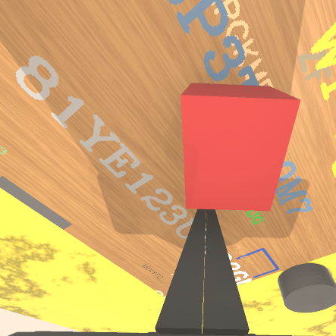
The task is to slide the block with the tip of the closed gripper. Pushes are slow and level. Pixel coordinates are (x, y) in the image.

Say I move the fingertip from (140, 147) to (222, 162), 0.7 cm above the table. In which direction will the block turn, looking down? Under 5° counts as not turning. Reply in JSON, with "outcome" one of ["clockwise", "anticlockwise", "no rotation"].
{"outcome": "anticlockwise"}
